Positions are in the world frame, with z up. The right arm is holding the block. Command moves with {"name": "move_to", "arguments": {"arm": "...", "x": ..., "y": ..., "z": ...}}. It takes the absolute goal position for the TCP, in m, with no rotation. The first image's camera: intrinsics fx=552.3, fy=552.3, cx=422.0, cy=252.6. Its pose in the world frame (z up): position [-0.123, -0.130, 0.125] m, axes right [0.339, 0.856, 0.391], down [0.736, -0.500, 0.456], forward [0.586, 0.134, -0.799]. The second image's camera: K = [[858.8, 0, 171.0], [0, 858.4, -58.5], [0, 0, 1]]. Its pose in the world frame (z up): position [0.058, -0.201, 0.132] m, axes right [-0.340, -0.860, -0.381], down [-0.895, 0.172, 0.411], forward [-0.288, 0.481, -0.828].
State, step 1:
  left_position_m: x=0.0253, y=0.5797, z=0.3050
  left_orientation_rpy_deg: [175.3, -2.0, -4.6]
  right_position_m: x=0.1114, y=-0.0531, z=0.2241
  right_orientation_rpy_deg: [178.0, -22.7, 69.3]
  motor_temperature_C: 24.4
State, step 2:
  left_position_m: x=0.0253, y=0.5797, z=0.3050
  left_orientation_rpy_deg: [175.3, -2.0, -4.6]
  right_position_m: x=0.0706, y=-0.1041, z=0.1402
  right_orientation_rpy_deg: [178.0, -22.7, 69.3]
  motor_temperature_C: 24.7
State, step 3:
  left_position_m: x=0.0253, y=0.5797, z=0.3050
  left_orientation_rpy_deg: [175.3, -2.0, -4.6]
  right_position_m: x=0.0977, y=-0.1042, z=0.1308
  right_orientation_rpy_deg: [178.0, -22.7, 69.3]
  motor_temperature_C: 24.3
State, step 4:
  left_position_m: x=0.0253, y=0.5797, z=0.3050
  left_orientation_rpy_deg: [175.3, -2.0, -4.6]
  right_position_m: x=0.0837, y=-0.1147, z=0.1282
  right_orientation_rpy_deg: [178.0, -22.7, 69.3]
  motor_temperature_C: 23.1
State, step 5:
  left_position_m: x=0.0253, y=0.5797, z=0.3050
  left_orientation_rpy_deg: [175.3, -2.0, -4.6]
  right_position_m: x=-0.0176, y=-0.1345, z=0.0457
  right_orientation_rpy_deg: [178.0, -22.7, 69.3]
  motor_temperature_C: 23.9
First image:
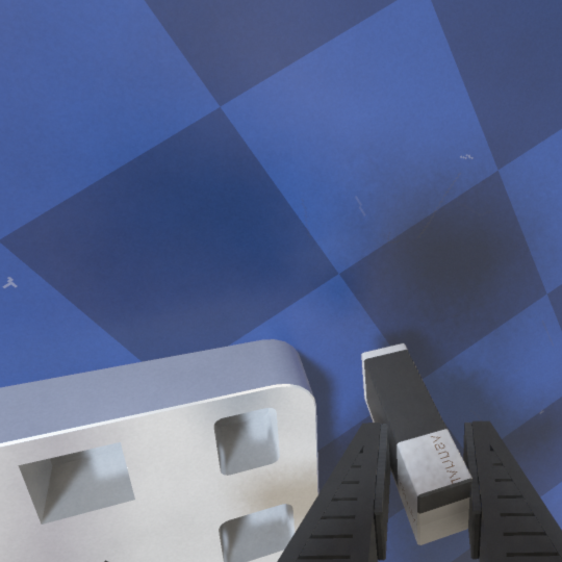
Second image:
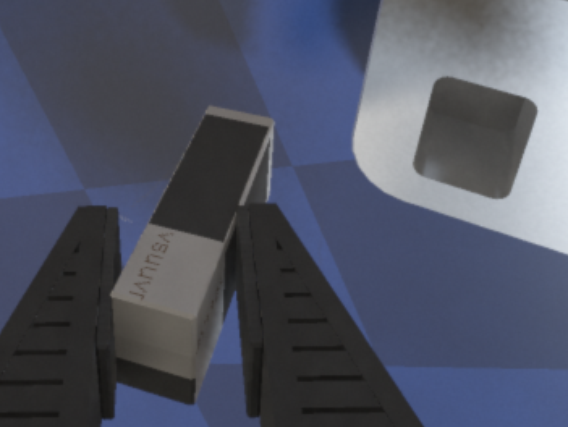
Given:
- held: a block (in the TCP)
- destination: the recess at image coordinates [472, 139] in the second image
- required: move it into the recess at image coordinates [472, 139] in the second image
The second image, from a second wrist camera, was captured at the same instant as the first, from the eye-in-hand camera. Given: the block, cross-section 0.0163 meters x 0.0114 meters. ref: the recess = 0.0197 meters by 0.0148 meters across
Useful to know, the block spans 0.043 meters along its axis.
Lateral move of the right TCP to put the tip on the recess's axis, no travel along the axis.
{"name": "move_to", "arguments": {"arm": "right", "x": -0.0194, "y": -0.1724, "z": 0.0457}}
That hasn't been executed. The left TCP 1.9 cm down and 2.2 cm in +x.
{"name": "move_to", "arguments": {"arm": "left", "x": 0.0473, "y": 0.5797, "z": 0.2860}}
